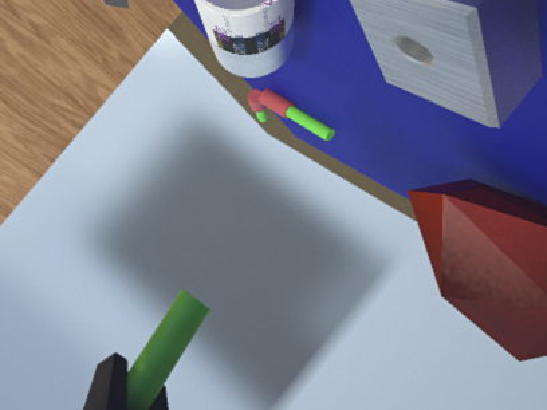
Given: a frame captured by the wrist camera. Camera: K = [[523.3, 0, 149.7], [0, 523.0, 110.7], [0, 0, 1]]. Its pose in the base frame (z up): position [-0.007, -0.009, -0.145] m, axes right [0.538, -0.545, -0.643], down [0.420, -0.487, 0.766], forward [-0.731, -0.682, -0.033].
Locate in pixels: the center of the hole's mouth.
x=412, y=50

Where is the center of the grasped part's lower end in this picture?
x=196, y=298

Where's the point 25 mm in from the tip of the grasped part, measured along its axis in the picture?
x=133, y=397

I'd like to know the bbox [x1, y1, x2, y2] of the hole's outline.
[393, 36, 432, 64]

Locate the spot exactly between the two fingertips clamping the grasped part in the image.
x=132, y=371

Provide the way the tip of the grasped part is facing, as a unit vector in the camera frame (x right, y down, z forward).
[0.57, -0.79, 0.21]

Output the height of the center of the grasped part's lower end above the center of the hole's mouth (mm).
77.8 mm

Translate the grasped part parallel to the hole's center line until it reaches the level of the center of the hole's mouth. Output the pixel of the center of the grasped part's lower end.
x=407, y=42

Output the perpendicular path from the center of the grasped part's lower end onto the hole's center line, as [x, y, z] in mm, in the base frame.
[0.8, -2.8, 0.0]

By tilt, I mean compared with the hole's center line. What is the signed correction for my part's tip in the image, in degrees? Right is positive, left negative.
7°

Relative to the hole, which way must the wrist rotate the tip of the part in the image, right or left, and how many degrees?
Right, 7 degrees

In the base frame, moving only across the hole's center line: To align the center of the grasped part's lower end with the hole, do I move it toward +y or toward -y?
-y

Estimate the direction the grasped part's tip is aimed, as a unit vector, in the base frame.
[-0.18, -0.07, -0.98]

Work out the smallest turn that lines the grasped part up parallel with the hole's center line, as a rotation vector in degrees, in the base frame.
[4, -10, 0]

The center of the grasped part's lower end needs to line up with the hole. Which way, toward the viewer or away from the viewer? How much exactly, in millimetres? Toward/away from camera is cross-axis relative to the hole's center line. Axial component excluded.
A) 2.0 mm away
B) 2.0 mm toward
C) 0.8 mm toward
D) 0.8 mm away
A

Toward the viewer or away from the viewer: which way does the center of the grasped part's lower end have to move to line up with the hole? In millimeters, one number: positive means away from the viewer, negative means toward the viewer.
+2.0

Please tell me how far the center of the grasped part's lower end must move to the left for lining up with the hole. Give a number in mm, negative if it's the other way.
-2.1

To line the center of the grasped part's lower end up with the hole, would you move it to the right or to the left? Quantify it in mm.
right, 2.1 mm

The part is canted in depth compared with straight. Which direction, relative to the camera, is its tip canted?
Away from the camera
